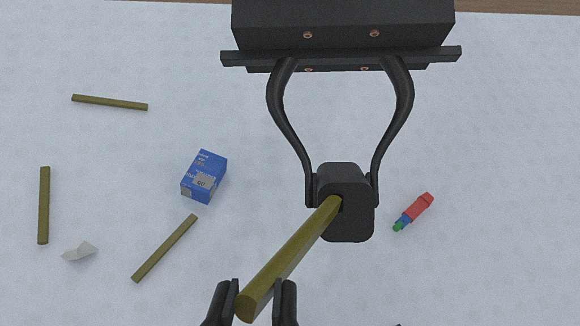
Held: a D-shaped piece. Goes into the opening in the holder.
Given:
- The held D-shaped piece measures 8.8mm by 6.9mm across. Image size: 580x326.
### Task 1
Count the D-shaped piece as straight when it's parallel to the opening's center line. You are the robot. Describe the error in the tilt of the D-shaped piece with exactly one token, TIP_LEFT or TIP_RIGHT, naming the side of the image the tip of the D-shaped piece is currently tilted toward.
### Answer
TIP_RIGHT
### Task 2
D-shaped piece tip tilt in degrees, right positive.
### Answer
20
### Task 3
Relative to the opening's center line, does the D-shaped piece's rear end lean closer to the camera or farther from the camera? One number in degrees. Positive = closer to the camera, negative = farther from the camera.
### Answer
-1
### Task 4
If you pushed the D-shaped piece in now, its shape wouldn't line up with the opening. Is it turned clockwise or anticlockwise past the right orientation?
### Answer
It's turned clockwise past it.
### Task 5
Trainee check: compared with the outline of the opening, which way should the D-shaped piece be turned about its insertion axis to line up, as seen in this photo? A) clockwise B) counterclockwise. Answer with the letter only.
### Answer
B
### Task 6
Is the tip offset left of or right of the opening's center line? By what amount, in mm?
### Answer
Left, 1.2 mm
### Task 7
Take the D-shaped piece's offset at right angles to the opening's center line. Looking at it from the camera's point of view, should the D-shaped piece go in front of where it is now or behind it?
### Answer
behind
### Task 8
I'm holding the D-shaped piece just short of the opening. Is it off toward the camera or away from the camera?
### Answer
It's off toward the camera.
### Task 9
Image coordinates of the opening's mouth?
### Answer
(336, 203)
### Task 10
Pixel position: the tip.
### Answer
(334, 204)
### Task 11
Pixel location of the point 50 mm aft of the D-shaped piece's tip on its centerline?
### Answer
(291, 255)
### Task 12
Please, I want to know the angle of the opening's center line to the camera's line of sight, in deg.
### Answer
16 degrees
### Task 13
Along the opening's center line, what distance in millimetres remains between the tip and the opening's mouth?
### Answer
3.0 mm
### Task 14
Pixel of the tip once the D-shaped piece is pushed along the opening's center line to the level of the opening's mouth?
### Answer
(334, 202)
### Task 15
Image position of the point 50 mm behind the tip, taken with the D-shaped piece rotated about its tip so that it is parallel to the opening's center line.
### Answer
(342, 247)
